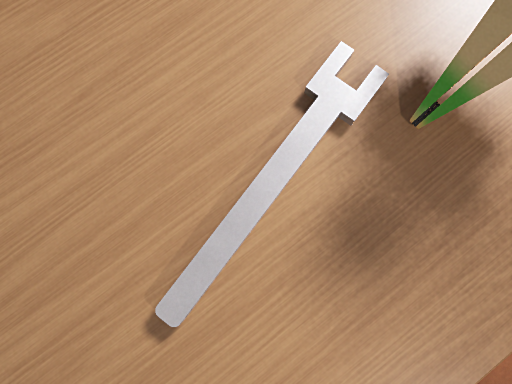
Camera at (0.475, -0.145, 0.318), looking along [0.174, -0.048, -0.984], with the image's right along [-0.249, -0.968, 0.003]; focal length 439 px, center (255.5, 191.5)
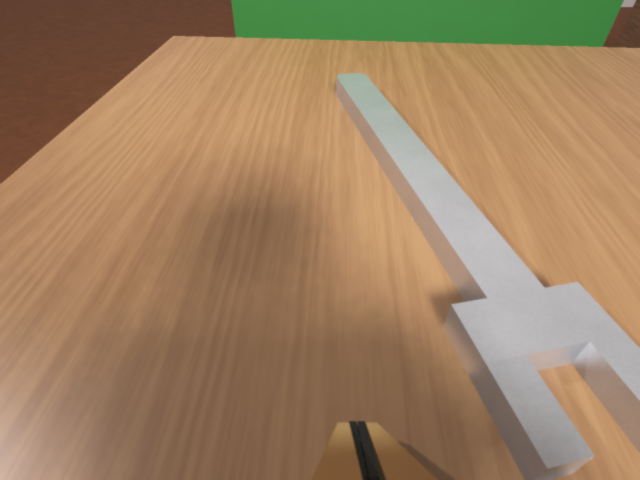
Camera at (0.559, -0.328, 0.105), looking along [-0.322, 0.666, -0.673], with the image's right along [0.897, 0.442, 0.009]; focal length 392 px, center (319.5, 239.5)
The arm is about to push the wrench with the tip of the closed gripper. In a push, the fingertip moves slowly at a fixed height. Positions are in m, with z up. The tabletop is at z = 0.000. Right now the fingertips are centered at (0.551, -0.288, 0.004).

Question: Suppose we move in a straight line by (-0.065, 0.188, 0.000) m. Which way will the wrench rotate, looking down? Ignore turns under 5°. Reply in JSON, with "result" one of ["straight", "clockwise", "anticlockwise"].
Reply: {"result": "clockwise"}
